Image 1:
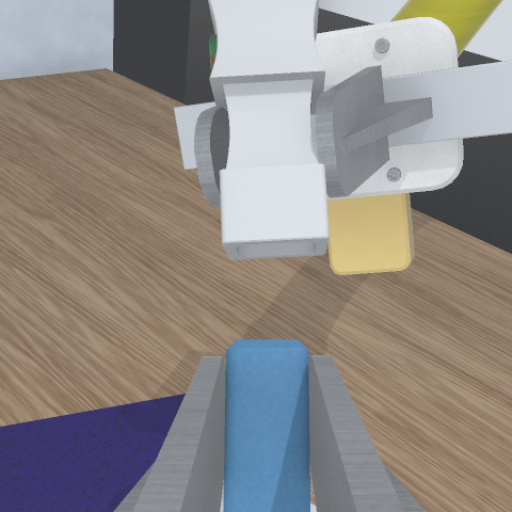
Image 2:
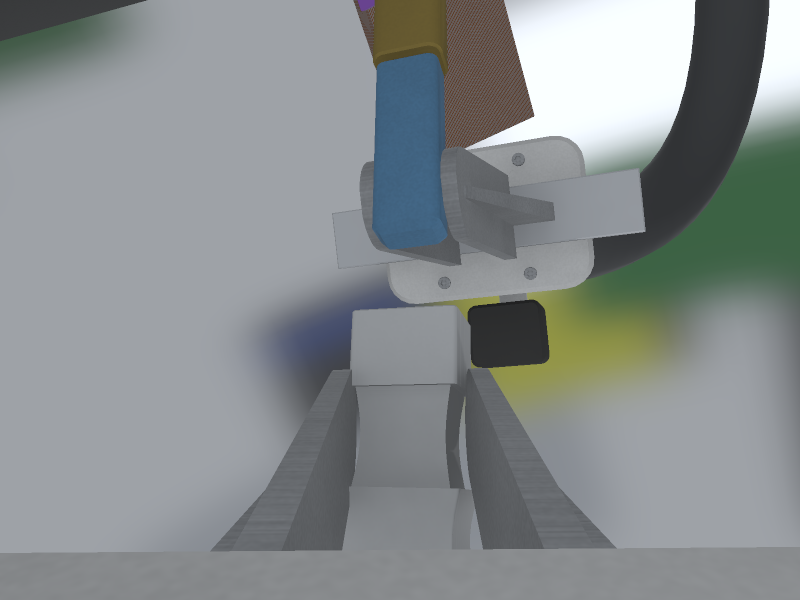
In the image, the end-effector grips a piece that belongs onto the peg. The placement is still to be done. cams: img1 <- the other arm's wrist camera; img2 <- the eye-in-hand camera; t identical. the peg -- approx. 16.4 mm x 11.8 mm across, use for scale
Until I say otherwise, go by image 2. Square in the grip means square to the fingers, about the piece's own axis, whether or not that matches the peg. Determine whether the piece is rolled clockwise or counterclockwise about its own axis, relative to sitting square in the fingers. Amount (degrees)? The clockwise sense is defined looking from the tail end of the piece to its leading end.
counterclockwise, 15 deg

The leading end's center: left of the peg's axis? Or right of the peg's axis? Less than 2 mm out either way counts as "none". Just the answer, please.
none

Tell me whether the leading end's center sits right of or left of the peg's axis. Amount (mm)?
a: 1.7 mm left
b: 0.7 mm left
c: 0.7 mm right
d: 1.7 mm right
c

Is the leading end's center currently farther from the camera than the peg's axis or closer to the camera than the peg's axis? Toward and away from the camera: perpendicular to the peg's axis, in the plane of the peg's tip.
closer

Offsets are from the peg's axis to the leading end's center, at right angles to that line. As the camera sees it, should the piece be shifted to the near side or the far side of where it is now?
the far side

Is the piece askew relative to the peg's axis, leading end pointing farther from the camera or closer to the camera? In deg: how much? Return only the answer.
closer, 6 deg

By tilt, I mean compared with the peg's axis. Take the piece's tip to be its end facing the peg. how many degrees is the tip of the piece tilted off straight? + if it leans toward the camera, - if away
+6°

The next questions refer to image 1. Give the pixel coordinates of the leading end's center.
[276, 249]

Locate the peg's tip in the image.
[267, 343]

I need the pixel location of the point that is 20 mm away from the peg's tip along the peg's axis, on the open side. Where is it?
[267, 250]

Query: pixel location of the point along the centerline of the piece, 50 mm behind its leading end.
[266, 38]

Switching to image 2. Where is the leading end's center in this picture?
[413, 318]

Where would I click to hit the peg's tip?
[410, 239]

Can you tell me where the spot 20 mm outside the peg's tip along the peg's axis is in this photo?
[409, 318]

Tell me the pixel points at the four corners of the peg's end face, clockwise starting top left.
[379, 235], [432, 228], [439, 243], [389, 250]

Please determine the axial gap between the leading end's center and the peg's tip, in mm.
21.3 mm

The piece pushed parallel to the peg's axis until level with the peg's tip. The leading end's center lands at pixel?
[413, 231]

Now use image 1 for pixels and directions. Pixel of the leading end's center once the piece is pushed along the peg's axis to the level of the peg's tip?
[276, 346]
